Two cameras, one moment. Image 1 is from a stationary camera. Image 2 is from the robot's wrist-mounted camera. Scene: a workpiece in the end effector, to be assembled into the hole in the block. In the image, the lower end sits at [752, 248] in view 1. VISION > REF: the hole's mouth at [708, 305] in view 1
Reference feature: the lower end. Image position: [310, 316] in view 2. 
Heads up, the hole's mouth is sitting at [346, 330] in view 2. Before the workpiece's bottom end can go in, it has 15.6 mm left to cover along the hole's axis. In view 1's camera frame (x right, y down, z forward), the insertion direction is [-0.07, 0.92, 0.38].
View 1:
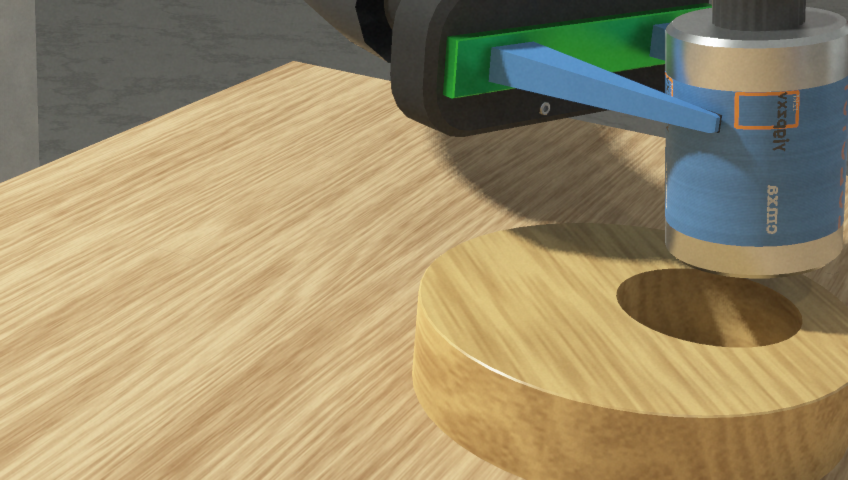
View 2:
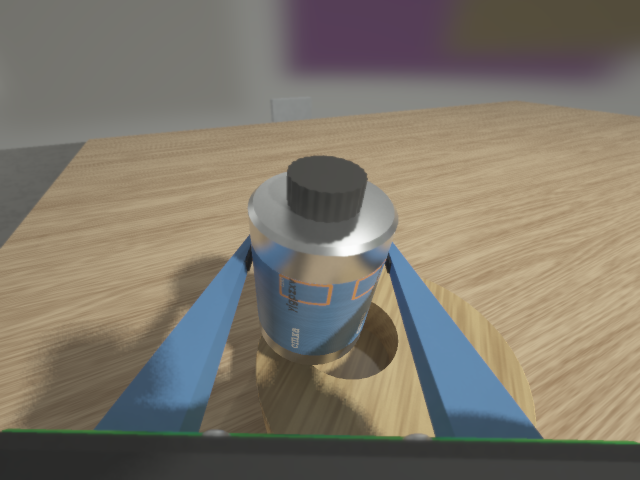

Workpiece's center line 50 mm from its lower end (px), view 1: [756, 106]
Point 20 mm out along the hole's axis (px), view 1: [717, 250]
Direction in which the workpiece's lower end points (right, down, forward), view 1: [0.06, 0.94, 0.34]
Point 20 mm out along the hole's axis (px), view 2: [348, 308]
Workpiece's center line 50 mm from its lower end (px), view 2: [318, 253]
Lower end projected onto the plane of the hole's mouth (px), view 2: [311, 333]
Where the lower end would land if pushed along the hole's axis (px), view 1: [745, 289]
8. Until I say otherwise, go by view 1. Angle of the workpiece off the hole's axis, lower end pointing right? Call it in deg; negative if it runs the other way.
8
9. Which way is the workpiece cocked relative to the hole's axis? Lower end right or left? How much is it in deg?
Right, 8 degrees
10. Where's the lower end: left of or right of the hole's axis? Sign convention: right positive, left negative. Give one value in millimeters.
11.2
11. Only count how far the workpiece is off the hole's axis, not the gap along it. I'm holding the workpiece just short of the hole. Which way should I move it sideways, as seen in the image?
Left.
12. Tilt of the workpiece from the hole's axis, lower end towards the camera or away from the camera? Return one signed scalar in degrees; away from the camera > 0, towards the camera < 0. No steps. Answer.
0
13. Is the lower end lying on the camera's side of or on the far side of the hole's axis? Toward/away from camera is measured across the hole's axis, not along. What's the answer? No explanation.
Far side
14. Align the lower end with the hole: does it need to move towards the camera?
Yes
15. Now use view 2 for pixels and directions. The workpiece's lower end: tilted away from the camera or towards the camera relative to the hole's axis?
Away
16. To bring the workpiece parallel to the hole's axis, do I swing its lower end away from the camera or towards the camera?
Towards
